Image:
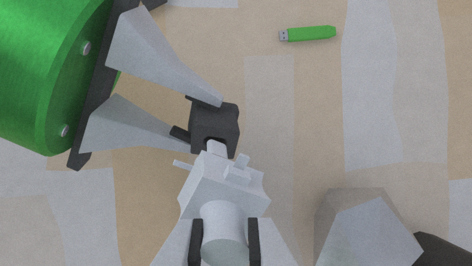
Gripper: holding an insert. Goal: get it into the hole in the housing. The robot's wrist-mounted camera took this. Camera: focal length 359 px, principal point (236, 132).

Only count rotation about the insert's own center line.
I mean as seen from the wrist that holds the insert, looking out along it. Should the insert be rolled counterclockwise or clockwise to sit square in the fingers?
counterclockwise
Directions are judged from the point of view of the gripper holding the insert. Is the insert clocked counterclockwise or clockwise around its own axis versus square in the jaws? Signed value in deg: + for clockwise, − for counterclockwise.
+27
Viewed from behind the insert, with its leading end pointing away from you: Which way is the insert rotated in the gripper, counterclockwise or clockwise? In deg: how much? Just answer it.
27° clockwise
